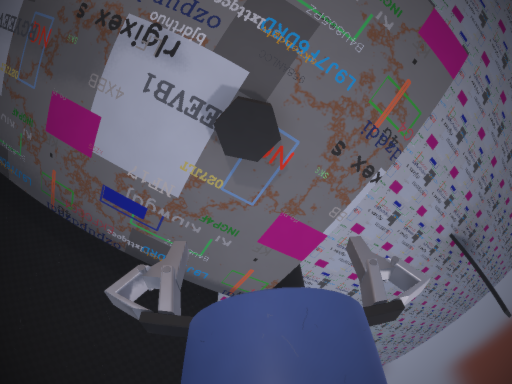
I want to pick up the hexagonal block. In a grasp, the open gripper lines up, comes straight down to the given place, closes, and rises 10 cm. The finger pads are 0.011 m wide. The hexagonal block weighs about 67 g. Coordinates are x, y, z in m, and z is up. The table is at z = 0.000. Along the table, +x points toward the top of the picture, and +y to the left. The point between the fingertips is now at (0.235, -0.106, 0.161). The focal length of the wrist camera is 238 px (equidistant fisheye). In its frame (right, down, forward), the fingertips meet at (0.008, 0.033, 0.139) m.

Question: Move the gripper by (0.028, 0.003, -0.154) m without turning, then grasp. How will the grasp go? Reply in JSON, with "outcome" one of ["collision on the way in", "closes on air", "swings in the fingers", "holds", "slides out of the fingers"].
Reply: {"outcome": "holds"}

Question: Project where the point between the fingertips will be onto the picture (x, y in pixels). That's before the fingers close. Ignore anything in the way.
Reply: (257, 129)
